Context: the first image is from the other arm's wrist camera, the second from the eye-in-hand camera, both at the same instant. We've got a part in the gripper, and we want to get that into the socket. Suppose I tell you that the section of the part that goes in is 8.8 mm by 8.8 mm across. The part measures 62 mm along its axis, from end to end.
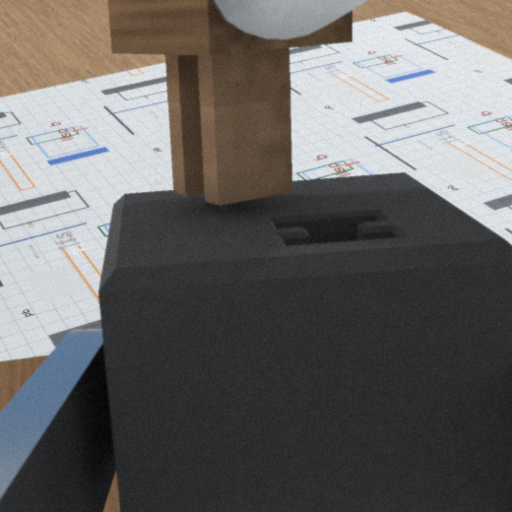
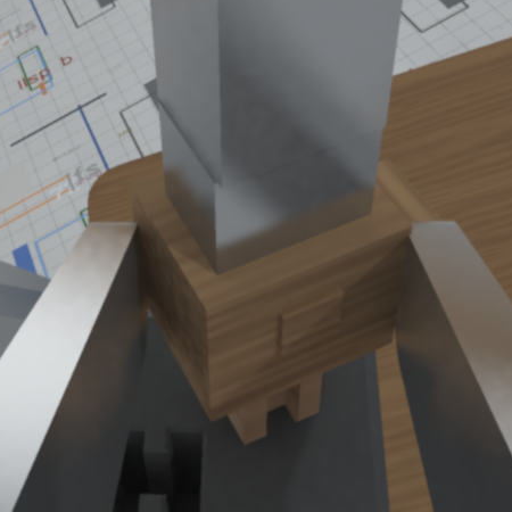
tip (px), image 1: (232, 193)
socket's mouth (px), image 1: (334, 226)
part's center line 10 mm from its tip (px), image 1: (227, 93)
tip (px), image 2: (261, 397)
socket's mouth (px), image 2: (154, 471)
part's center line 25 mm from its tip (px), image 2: (265, 251)
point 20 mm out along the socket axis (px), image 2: (139, 364)
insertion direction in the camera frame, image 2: [0.08, 0.69, 0.72]
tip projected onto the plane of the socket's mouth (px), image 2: (261, 404)
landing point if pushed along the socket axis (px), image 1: (232, 207)
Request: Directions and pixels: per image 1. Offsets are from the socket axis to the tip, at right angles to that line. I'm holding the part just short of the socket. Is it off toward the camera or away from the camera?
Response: It's off away from the camera.
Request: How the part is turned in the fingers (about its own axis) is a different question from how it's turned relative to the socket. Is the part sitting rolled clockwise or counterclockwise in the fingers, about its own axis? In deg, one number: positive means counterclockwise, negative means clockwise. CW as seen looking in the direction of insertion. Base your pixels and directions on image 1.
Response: 28
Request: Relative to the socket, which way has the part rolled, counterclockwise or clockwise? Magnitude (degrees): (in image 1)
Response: 28 degrees counterclockwise
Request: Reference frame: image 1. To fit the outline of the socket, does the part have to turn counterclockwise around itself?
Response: no
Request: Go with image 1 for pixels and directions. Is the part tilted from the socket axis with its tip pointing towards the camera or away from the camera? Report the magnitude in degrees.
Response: 1 degree towards
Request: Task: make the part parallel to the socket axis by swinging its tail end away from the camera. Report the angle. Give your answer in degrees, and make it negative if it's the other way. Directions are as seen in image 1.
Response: -1
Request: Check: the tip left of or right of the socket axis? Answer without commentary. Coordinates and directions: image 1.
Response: left
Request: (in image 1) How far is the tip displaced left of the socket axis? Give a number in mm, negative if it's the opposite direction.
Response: 10
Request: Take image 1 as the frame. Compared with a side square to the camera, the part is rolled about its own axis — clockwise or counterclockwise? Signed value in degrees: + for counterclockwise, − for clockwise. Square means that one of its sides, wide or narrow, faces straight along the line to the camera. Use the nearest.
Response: 33
